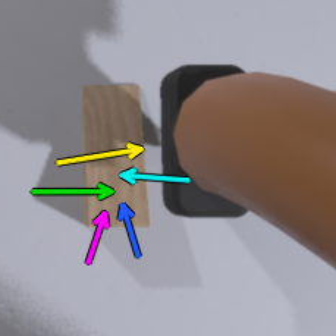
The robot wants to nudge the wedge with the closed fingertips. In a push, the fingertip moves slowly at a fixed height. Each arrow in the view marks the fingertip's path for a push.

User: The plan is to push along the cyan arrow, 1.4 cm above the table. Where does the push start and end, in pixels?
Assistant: From (188, 180) to (122, 175)

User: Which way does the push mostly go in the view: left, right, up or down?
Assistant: left

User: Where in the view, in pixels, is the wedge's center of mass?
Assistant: (114, 174)

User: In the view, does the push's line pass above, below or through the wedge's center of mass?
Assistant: Through it

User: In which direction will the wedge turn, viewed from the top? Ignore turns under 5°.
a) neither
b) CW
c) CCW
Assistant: a
